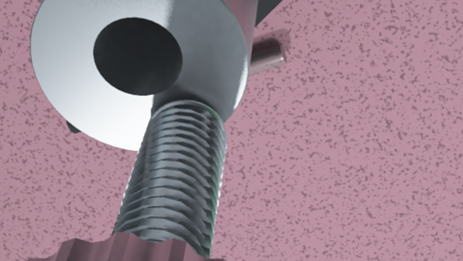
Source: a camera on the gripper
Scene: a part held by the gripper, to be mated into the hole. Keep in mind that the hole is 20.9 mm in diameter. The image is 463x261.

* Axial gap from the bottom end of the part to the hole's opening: 2.2 mm
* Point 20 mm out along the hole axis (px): [119, 102]
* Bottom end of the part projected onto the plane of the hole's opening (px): [188, 128]
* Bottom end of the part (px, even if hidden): [187, 133]
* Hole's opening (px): [137, 57]
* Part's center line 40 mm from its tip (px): [162, 241]
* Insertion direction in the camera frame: [0.01, -0.48, 0.88]

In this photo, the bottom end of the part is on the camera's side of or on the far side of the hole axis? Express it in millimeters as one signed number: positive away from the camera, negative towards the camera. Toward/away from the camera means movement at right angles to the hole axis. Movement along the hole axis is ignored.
+15.0

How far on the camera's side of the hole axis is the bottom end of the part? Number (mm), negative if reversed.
-15.0
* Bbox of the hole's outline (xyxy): [93, 17, 182, 95]
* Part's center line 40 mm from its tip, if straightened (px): [159, 248]

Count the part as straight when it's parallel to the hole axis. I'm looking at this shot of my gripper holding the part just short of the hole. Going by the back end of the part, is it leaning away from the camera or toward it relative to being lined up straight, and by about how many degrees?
Toward the camera, 3°

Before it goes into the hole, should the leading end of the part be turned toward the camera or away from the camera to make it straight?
toward
